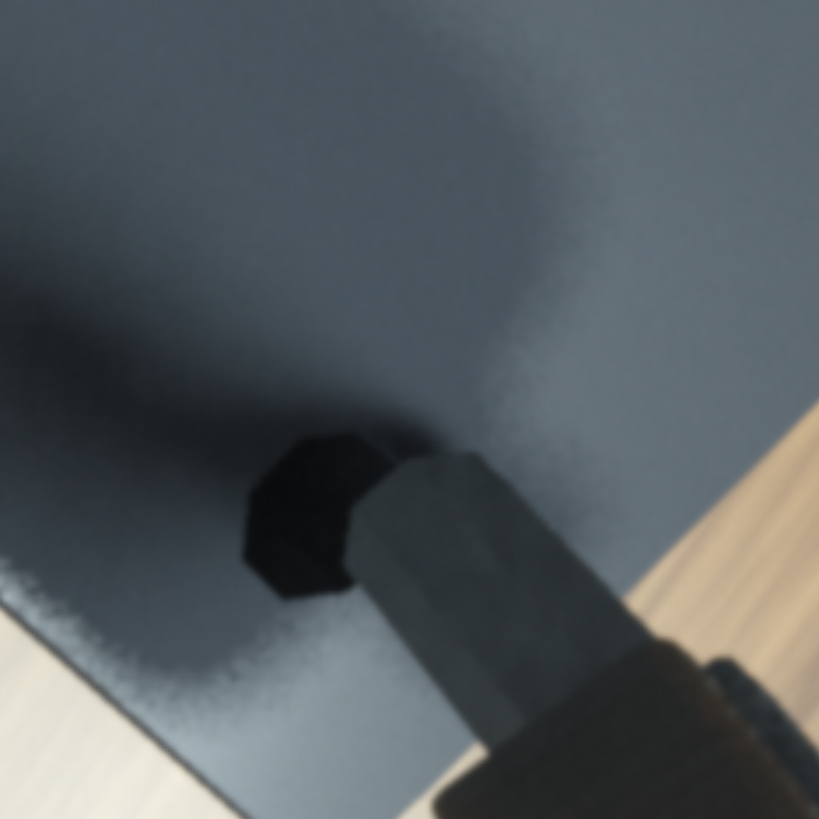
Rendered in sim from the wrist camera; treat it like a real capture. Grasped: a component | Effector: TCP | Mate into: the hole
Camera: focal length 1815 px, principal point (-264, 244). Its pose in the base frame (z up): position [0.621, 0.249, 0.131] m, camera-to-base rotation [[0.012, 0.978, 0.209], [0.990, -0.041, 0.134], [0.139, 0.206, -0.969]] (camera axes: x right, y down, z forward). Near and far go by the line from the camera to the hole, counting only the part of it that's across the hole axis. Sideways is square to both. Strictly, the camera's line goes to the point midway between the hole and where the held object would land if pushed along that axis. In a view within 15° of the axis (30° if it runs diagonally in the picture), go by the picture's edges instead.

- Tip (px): (429, 526)
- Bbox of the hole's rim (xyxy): [242, 431, 409, 600]
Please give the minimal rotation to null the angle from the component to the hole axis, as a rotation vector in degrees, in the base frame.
[-5, -8, 1]
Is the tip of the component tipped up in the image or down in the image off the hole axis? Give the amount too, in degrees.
9° up
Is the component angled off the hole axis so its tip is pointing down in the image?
No
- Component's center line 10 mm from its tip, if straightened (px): (514, 590)
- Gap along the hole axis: 2 mm
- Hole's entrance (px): (326, 516)
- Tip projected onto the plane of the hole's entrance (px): (411, 513)
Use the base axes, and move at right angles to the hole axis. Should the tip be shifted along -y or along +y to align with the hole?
-y
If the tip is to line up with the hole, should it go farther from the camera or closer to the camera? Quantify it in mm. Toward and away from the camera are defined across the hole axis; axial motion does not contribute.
6 mm closer
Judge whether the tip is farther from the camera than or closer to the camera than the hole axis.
Farther
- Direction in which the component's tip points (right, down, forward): [-0.16, -0.44, 0.88]
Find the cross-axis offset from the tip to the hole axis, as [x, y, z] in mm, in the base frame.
[-0.5, -7.3, 0.9]
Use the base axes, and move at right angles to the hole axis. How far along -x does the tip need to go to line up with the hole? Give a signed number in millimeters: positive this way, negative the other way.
+1
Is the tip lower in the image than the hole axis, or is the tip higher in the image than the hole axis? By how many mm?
4 mm higher
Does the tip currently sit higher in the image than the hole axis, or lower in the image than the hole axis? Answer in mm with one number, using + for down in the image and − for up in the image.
-4
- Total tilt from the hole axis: 9°
